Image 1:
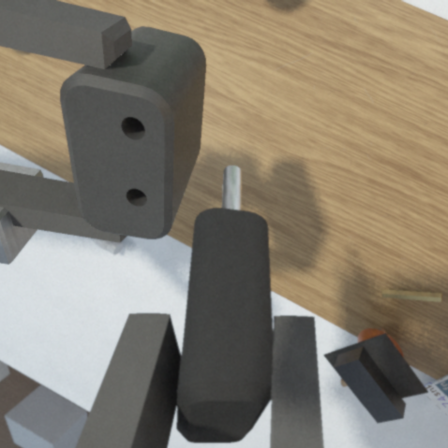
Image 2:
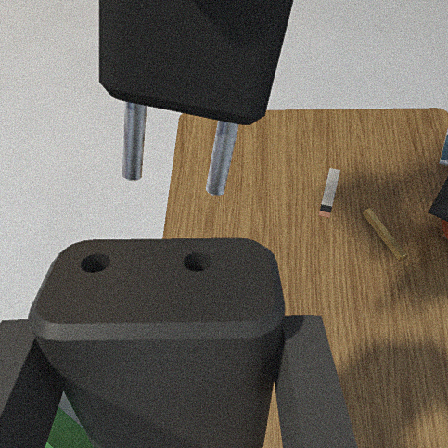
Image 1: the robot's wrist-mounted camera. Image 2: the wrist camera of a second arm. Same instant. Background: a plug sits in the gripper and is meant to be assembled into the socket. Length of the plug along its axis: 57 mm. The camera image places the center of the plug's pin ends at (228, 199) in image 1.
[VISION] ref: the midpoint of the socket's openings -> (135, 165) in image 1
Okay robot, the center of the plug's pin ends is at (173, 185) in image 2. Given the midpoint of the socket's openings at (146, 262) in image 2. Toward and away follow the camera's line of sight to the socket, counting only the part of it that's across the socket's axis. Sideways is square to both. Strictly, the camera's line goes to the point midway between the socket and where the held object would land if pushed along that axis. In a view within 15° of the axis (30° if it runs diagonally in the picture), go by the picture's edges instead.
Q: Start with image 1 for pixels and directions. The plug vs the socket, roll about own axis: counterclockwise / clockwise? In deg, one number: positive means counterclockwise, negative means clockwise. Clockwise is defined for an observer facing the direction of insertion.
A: -0.8

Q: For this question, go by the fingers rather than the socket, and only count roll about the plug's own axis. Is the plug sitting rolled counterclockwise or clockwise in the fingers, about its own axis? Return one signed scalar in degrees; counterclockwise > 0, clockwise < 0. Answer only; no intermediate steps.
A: -12.2

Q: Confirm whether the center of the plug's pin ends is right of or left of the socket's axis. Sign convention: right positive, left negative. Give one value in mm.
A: 24

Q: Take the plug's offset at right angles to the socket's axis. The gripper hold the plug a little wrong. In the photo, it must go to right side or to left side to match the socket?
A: Left side

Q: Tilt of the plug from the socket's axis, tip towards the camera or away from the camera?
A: towards

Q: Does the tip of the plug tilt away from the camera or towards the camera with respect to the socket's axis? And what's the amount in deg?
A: towards, 9.3°

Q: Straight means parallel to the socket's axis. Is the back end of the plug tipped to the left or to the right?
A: right

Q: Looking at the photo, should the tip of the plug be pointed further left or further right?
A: It should be pointed further right.
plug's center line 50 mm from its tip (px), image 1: (221, 386)
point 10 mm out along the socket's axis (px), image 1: (122, 185)
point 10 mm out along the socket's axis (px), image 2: (138, 216)
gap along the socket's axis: 2 mm
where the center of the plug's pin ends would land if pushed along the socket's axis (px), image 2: (174, 194)
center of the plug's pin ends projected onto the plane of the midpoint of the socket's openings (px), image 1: (229, 195)
